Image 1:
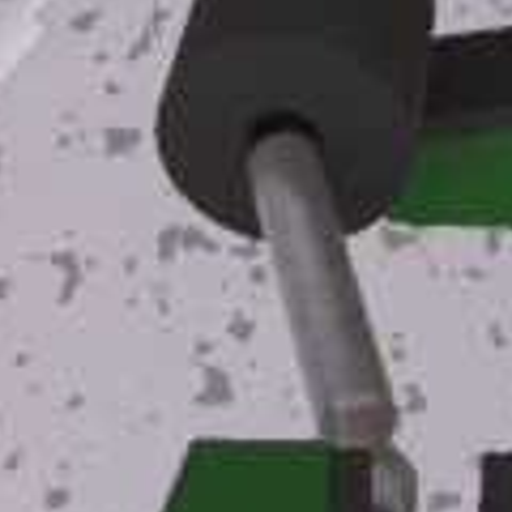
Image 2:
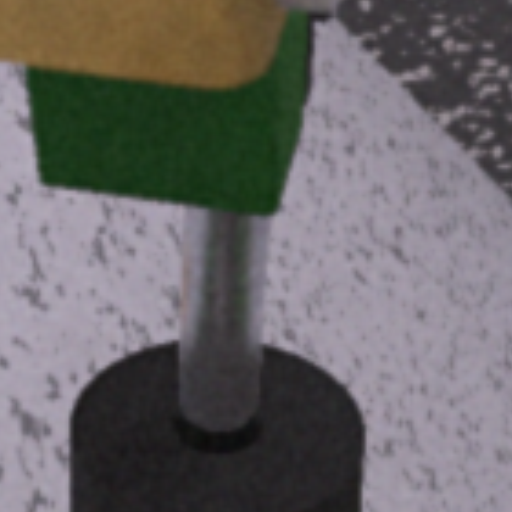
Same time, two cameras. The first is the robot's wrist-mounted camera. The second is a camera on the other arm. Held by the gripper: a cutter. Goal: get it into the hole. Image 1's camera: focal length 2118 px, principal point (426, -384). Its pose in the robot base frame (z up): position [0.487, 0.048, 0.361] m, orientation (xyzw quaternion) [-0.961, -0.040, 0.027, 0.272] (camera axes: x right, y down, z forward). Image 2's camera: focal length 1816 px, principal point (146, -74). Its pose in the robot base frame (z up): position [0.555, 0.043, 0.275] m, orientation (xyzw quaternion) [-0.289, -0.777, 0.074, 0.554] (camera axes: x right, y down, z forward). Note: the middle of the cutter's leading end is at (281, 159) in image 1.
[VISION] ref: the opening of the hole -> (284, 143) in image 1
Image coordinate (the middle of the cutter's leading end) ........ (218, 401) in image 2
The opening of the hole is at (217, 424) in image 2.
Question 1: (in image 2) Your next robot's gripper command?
Tilt the cutter's rear end 19° away from the camera, pivoting on its leading end. Then guide it straight in.
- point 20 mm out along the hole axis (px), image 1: (230, 371)
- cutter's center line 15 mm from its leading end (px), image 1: (325, 311)
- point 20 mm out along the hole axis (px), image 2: (224, 117)
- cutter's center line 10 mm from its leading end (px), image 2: (222, 294)
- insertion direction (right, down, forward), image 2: [0.00, 0.93, 0.38]
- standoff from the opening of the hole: 2 mm
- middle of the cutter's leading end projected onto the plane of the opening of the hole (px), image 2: (217, 425)
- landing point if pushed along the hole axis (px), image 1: (285, 142)

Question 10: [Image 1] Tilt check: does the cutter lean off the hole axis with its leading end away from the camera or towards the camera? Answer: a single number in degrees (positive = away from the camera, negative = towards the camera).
8

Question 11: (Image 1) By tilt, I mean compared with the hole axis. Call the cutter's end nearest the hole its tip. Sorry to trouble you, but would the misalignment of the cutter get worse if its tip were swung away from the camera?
Yes
